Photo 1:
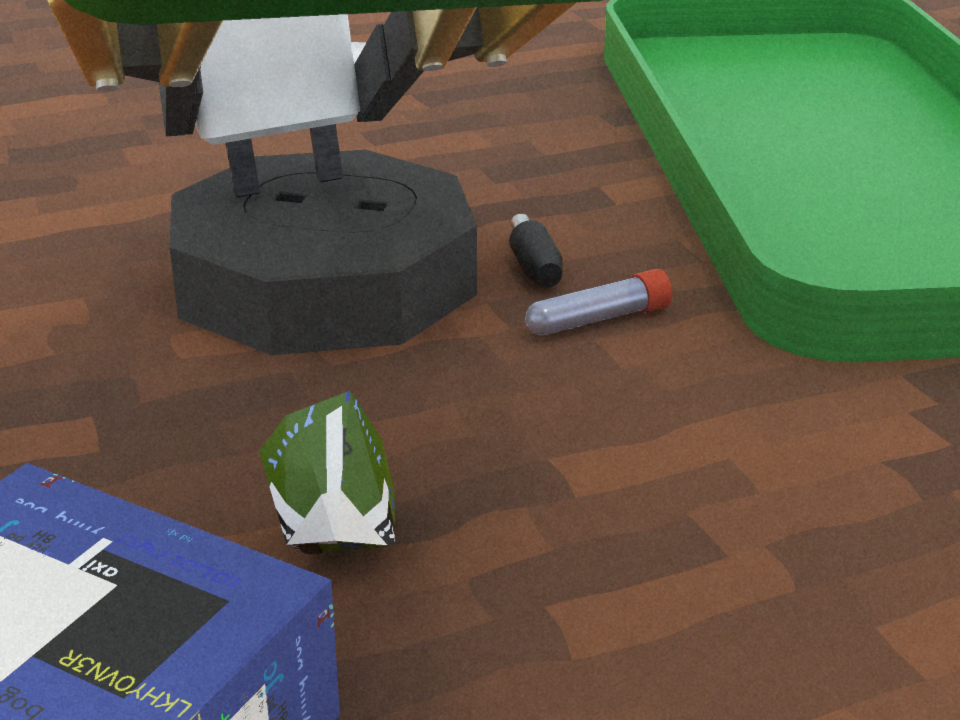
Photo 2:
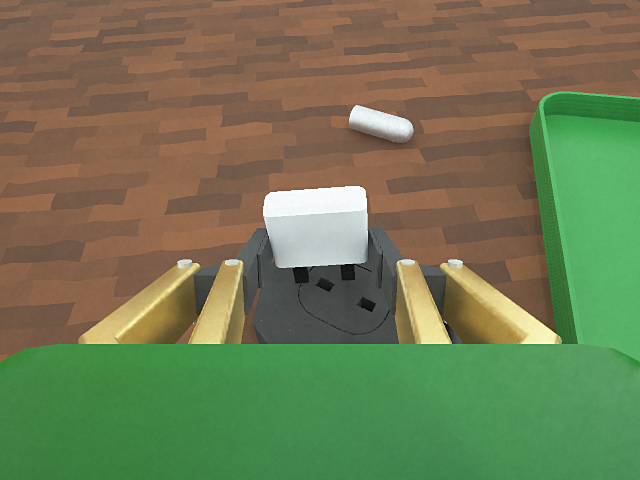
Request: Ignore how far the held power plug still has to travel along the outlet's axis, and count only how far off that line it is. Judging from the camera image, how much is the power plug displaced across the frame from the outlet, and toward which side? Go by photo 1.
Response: 10 mm toward the left
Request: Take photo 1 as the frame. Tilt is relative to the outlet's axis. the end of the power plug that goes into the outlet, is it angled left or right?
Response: right
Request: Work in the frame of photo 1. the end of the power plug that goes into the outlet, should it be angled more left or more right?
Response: left
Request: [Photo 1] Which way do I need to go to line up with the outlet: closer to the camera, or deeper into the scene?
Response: Closer to the camera.
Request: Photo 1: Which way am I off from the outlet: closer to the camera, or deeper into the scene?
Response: Deeper into the scene.
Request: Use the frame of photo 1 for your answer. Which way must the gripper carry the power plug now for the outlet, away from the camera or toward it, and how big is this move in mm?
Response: Toward the camera, 5 mm.
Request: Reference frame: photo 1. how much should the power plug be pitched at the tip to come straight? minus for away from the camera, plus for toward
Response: -7°
